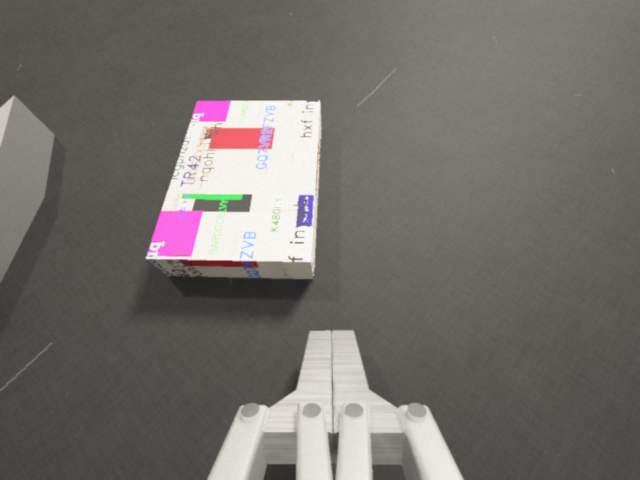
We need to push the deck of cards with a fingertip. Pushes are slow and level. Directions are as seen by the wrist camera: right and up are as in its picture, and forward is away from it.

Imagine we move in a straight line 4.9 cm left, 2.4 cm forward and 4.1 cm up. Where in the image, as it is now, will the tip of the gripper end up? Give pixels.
[221, 233]

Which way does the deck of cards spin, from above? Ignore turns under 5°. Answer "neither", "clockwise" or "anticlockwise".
clockwise
